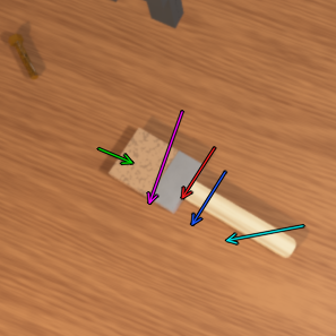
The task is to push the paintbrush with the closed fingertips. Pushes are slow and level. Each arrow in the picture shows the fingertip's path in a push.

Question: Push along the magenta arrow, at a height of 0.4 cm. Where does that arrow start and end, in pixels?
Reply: From [182, 111] to [149, 202]

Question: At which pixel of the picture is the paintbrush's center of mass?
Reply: [188, 189]

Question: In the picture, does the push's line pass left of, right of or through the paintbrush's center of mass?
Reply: Left of it

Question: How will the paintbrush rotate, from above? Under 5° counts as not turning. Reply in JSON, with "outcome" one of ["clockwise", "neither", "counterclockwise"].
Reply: {"outcome": "counterclockwise"}
